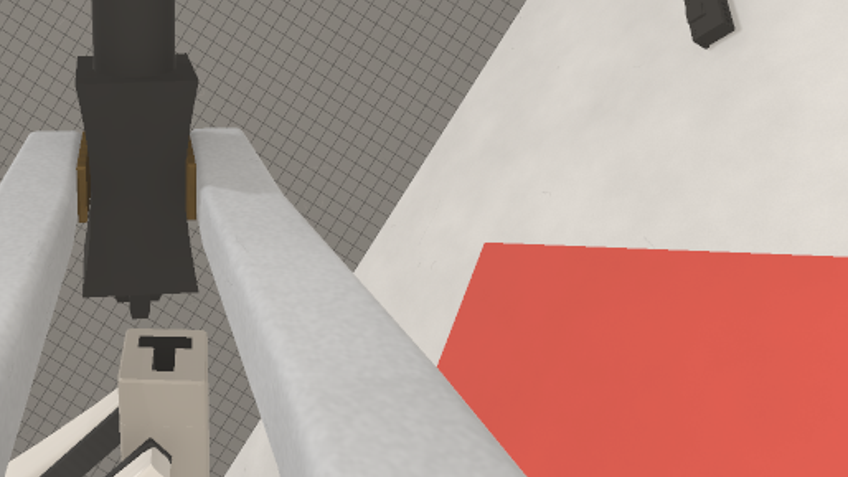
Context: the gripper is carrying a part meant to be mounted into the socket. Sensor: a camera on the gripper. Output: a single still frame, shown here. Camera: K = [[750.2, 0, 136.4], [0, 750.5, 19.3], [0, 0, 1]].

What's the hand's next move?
Twist the part 8° clockwise, as seen from its back end. Shift the part 4 mm right and 1 mm toward the camera. Then slide it straight in.
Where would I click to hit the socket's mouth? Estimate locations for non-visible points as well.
[164, 353]
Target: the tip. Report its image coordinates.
[138, 306]
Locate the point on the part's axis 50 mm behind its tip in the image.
[133, 14]
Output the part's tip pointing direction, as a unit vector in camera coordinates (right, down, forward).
[0.02, 0.98, 0.21]
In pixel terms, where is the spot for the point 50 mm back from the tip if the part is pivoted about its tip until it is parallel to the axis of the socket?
[128, 13]
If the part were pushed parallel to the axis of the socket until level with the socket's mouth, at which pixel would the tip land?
[140, 350]
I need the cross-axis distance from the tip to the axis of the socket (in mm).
4 mm
